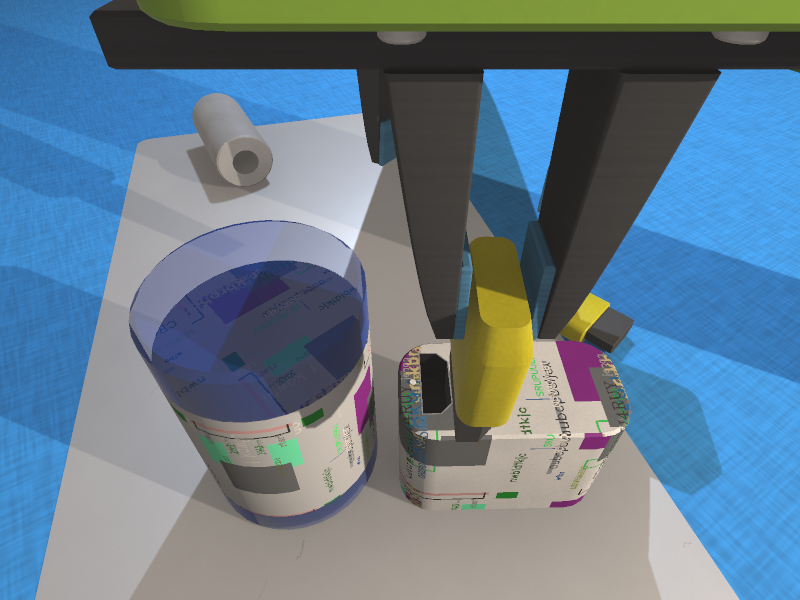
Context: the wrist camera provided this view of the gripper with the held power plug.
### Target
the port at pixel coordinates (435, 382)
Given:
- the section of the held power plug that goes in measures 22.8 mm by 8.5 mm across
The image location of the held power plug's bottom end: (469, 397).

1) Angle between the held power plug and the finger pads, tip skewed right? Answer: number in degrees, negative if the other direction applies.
-1
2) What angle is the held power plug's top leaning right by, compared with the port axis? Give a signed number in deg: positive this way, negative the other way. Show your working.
Tip at (469, 397)
30 mm back along its center line: (488, 320)
If it were straight, that would be at (483, 312)
The difference has a component of 5.2 px right
At about 5.12 px/mm, that's 5.2 / 5.12 = 1.0 mm
Its top leans asin(1.0 / 30) = 2° that way, so its tip points left
Answer: 2
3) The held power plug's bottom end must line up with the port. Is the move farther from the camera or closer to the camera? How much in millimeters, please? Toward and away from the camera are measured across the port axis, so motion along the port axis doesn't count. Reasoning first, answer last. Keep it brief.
Tip at (469, 397), port at (435, 382)
Gap along the axis ≈ 32.8 mm
Pushed straight in, it lands at (458, 461)
Its miss has a component of 75.3 px closer to the camera
Scale that way ≈ 2.84 px/mm
Offset = 75.3 / 2.84 = 26.5 mm
Answer: farther, 26.5 mm
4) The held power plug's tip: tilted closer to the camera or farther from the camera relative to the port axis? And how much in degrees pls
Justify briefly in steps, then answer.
If it were straight, the held power plug would be seen about 34° from end-on
It's seen about 31° from end-on
Its top leans 34 - 31 = 3° closer to the camera, so its tip points farther from the camera
Answer: farther, 3 deg
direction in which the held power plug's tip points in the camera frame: [-0.02, 0.67, 0.74]
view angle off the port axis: 35 deg
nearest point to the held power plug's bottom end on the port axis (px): (440, 313)
